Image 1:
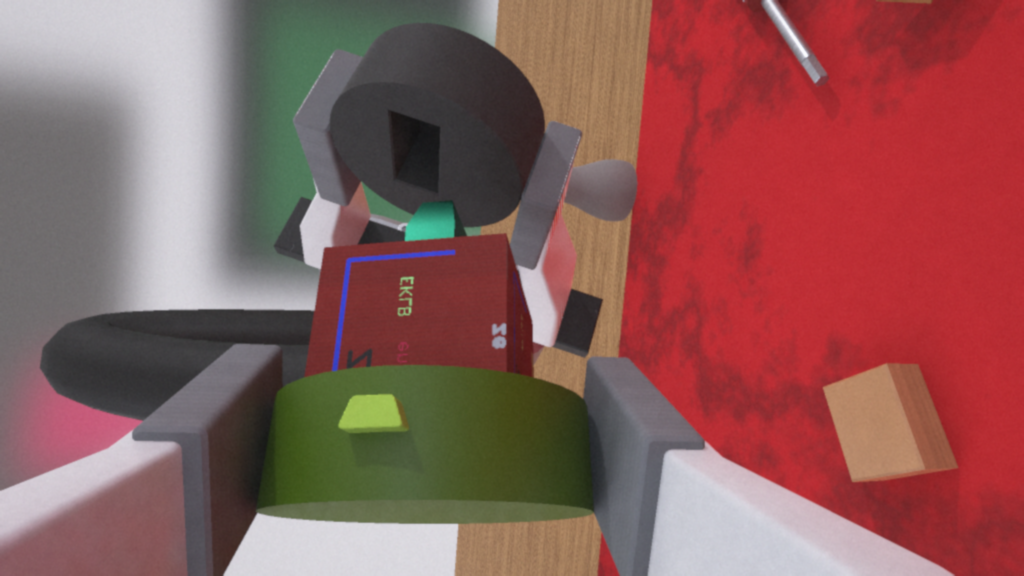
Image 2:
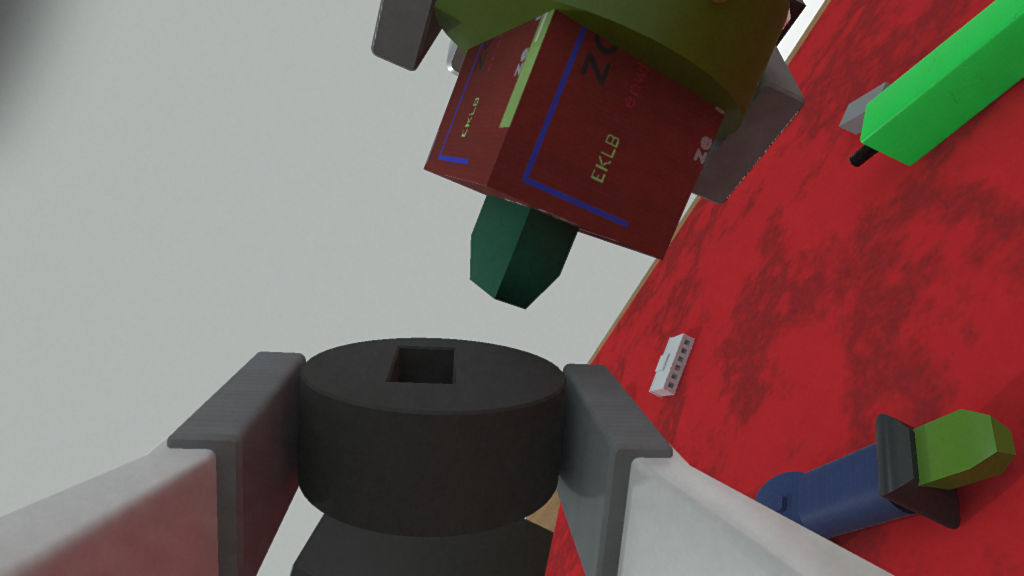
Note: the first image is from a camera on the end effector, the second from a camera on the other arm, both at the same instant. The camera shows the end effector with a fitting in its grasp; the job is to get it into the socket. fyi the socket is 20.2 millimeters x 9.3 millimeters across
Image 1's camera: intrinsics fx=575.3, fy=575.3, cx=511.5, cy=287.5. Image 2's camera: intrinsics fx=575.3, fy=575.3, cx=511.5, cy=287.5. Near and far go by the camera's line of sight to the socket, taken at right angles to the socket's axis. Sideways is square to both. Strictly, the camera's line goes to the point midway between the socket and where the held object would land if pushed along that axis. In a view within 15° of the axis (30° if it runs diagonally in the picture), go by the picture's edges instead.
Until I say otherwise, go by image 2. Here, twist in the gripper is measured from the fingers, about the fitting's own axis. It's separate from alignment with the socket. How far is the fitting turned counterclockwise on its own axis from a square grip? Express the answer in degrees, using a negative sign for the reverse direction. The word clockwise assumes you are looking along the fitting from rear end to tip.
16
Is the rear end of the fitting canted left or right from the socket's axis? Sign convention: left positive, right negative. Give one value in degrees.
-18
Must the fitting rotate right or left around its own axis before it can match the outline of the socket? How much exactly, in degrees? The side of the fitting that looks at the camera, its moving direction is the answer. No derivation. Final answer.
16° left
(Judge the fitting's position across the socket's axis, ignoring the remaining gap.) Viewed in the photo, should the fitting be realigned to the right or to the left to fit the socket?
Left
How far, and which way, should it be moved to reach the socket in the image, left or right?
10.3 mm left
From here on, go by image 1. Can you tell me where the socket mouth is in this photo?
(415, 156)
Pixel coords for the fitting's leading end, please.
(446, 220)
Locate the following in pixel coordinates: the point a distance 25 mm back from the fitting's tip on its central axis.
(439, 350)
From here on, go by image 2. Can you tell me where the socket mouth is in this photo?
(425, 362)
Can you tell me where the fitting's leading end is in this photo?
(496, 293)
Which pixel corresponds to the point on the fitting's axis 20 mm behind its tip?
(544, 172)
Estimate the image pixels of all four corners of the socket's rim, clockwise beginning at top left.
(400, 345), (454, 348), (456, 383), (388, 381)
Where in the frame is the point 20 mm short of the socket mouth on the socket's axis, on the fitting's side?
(431, 234)
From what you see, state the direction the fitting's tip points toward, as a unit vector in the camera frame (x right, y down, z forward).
[-0.37, 0.92, 0.10]
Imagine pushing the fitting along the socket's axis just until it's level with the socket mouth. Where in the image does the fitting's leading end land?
(491, 365)
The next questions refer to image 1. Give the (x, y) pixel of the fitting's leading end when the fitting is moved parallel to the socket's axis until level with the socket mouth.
(466, 173)
